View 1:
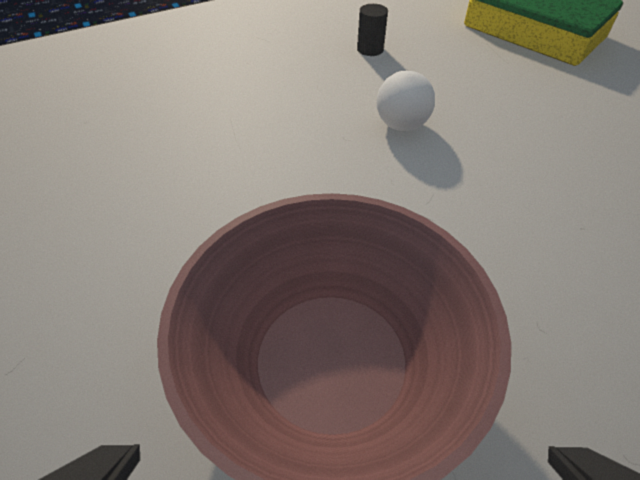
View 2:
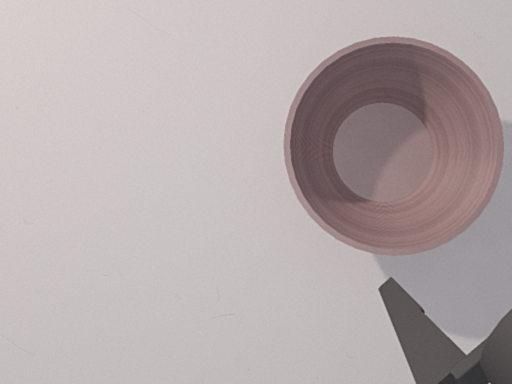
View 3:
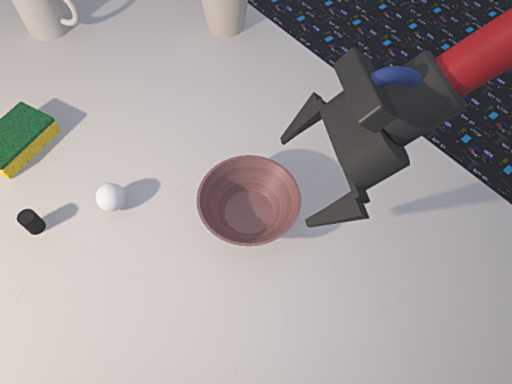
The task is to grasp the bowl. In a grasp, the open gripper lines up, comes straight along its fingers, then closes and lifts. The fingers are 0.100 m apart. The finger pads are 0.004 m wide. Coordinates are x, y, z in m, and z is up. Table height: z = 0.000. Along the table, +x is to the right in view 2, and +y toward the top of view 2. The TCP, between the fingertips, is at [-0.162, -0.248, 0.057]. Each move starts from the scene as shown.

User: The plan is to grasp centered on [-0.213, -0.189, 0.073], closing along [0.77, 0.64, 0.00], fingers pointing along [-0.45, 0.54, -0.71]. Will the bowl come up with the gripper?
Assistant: No.

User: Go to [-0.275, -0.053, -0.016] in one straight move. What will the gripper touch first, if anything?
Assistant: The bowl

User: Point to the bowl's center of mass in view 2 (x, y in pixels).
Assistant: [386, 149]
